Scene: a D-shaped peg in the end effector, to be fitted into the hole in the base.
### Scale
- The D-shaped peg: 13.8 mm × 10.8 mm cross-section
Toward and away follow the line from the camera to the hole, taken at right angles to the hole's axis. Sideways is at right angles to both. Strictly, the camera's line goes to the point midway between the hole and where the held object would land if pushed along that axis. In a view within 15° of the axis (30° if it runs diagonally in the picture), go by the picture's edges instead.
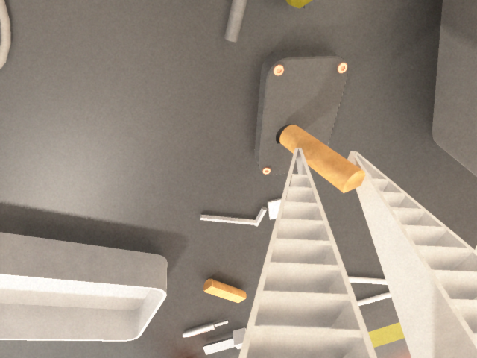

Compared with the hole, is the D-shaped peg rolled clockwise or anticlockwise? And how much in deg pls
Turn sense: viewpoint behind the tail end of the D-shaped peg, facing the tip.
clockwise, 2°
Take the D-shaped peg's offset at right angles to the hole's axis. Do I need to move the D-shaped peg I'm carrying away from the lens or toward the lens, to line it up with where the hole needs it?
I need to move it away from the lens.
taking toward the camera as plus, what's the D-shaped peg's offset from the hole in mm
+3.4 mm
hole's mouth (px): (288, 136)
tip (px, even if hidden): (288, 134)
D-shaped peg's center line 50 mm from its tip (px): (355, 183)
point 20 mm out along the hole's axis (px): (299, 155)
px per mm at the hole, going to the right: 1.7
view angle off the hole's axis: 38°
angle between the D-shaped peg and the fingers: 31°
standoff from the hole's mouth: 3.1 mm
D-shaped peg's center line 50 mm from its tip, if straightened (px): (321, 194)
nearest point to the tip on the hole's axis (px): (290, 138)
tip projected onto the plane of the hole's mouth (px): (286, 131)
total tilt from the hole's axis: 21°
